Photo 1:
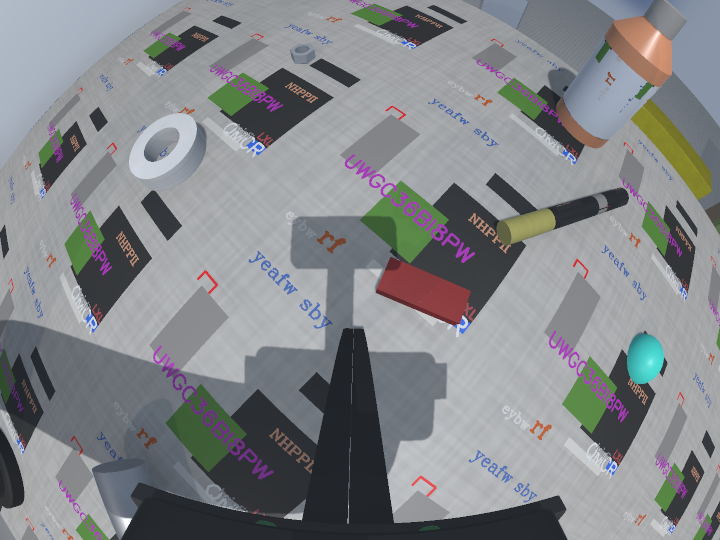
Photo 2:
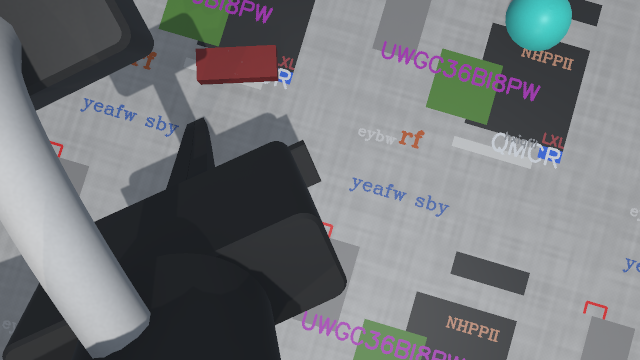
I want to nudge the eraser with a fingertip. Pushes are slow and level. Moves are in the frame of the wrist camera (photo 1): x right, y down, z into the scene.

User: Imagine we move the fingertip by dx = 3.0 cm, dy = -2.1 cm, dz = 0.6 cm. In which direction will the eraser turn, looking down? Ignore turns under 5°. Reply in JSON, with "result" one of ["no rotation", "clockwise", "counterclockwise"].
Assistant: {"result": "clockwise"}

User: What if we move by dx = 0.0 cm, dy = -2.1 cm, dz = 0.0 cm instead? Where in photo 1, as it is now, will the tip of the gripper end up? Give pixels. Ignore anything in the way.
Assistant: [353, 293]

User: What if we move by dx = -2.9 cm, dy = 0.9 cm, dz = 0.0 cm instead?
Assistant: [301, 347]
